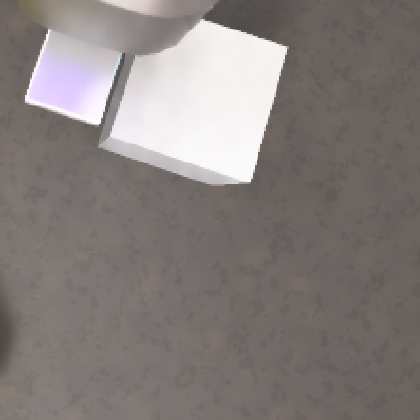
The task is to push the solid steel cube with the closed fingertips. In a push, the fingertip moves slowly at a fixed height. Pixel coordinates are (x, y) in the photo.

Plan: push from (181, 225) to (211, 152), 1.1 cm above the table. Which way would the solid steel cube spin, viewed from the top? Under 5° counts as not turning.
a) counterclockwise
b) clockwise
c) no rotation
a
